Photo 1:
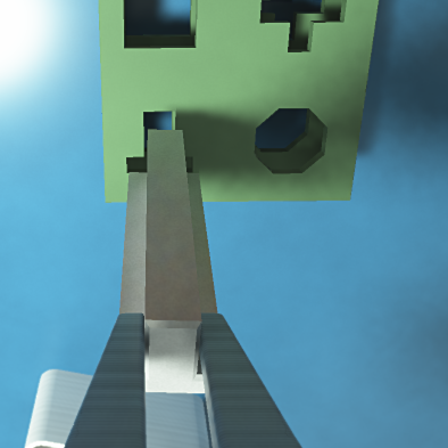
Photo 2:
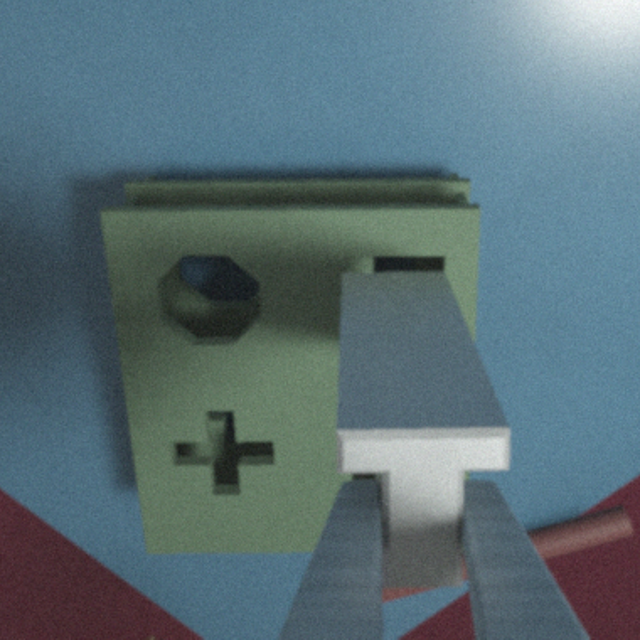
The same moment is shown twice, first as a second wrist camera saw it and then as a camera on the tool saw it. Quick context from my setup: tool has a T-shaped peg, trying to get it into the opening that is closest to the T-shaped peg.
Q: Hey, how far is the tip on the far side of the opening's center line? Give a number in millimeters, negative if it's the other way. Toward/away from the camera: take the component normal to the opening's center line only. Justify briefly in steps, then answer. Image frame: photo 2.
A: Photo 2: tip at (393, 319), opening at (396, 299)
Photo 1: tip at (164, 157), opening at (159, 142)
Let g be the gap along the axis, d the offset away from photo 2's camera, and s the offset to the right in photo 2
s ≈ -1.3 mm
In photo 2 it looks 5.8 mm out along the axis: 0.51 g + 0.86 d = 5.8
In photo 1 it looks 6.4 mm out along the axis: 0.43 g - 0.9 d - 0.04 s = 6.4
Solving: g = 12.9 mm, d = -0.9 mm
Answer: -0.9
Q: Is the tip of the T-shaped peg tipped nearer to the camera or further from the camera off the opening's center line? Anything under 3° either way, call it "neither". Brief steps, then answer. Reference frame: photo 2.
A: If it were straight, the T-shaped peg would be seen about 32° from end-on
It's seen about 22° from end-on
Its back end leans 32 - 22 = 10° nearer to the camera, so its tip points further from the camera
Answer: further
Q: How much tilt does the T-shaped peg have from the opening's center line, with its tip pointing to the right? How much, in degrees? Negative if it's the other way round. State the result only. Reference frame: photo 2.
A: -2
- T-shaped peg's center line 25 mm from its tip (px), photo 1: (165, 198)
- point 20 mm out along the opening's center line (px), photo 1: (161, 163)
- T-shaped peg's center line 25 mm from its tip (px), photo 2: (399, 356)
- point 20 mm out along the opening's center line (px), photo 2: (398, 336)
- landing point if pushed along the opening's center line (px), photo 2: (392, 297)
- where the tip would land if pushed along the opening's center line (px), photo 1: (162, 144)
